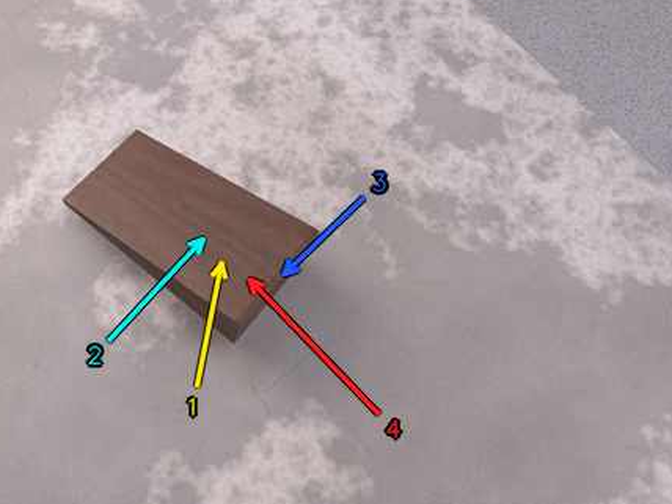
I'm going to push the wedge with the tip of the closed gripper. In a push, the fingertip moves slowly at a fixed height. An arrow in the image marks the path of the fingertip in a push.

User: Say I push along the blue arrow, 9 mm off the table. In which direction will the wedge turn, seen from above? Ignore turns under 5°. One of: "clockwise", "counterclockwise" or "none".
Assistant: clockwise
